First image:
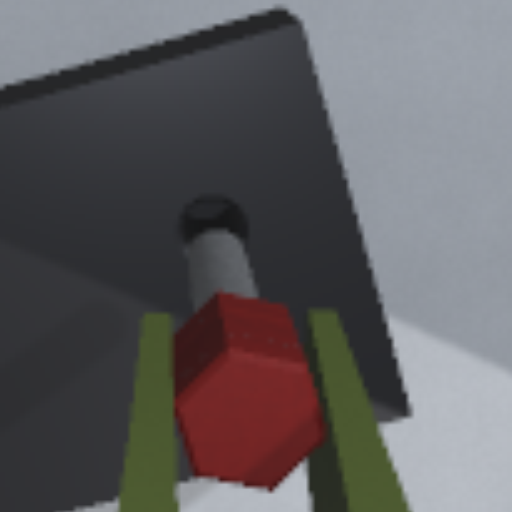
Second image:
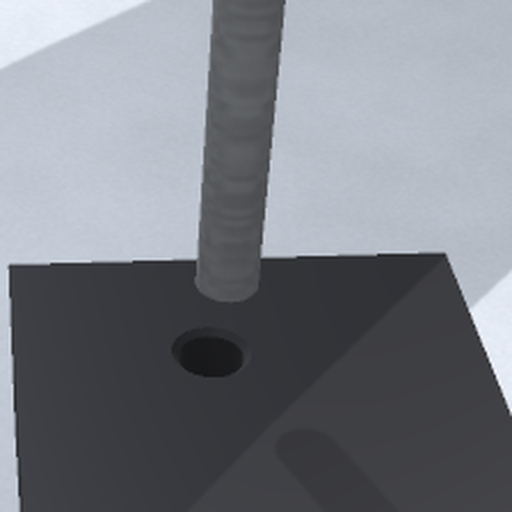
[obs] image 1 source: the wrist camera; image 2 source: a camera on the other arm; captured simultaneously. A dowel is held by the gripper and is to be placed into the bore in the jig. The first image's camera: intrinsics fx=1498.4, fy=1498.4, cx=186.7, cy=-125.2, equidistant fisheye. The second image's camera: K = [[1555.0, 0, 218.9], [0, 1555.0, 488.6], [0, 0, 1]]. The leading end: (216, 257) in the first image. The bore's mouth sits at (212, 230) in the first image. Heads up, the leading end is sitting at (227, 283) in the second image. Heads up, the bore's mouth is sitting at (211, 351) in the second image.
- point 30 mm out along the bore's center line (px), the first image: (227, 303)
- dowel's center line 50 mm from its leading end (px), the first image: (250, 422)
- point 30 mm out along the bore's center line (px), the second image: (231, 75)
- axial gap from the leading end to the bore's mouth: 8.4 mm
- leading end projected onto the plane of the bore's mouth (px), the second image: (221, 353)
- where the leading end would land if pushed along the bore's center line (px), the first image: (212, 239)

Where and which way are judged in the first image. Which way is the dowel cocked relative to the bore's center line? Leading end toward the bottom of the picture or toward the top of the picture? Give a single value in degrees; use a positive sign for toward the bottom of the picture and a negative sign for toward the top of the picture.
0

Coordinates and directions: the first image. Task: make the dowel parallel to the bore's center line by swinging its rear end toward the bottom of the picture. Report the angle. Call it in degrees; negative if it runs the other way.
0

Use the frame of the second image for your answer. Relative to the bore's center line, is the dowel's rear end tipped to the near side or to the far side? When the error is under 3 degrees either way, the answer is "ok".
ok
